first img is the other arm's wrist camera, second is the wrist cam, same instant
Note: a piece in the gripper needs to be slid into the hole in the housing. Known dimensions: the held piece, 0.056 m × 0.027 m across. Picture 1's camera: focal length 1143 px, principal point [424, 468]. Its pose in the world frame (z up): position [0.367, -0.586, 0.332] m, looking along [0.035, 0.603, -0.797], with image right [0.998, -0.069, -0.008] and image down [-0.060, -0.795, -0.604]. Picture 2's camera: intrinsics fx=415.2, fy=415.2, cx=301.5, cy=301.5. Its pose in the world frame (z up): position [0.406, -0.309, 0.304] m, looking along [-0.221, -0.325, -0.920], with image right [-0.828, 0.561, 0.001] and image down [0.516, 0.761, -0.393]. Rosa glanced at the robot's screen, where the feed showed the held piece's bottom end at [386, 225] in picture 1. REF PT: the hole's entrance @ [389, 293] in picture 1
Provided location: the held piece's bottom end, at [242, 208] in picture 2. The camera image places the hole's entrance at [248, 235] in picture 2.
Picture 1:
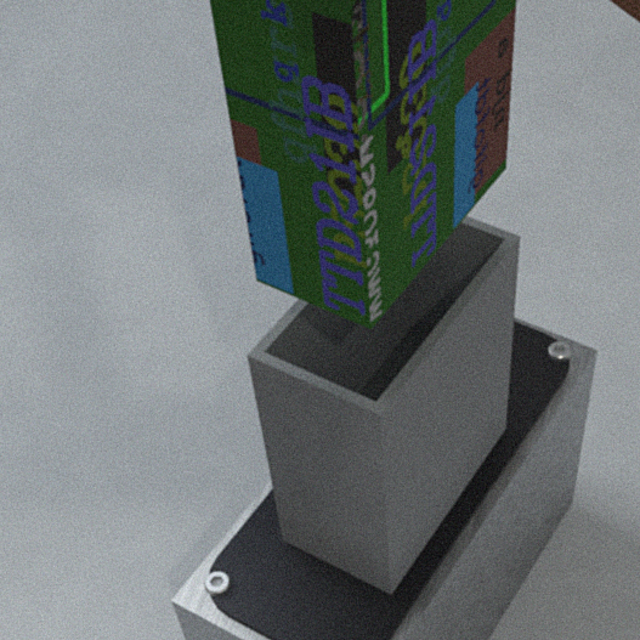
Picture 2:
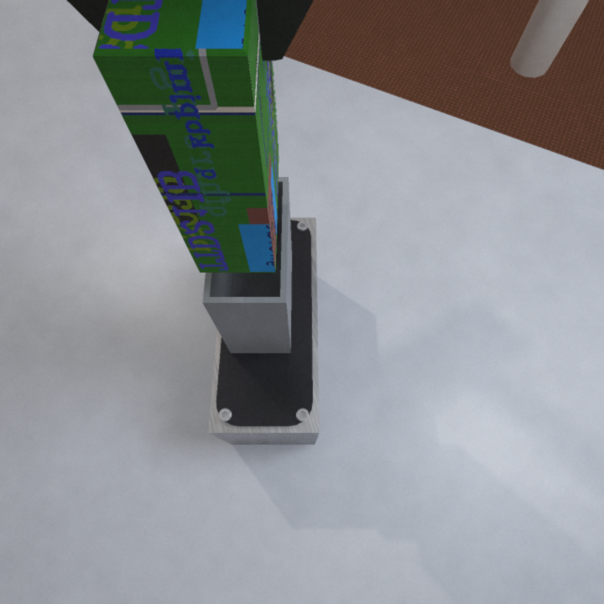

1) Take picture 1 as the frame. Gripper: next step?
It's lined up and straight, so push it straight in.
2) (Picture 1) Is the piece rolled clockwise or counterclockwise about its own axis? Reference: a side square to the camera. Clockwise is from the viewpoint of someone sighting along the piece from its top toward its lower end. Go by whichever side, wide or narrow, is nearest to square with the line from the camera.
clockwise
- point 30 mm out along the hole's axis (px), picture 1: [384, 185]
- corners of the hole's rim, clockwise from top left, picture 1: [401, 199], [505, 238], [376, 401], [263, 352]
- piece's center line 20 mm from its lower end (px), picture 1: [383, 146]
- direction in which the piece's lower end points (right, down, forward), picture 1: [0.01, 0.60, 0.80]
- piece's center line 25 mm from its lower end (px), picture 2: [232, 162]
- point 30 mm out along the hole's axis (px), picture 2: [238, 190]
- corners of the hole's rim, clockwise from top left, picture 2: [220, 181], [282, 181], [280, 296], [209, 296]
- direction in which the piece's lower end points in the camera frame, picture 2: [0.00, 0.39, 0.92]
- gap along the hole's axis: 19.5 mm
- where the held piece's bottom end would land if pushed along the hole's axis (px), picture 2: [248, 235]
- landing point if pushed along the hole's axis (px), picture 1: [389, 292]
